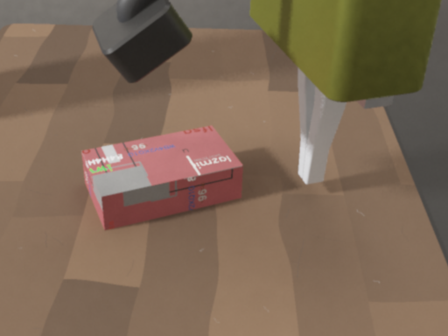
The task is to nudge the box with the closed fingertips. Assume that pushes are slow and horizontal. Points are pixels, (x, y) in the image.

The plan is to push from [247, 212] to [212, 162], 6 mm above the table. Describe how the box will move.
It slides, and turns counterclockwise by about 40° (seen from above).

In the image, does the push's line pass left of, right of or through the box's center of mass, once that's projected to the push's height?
Right of it

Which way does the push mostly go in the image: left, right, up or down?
up
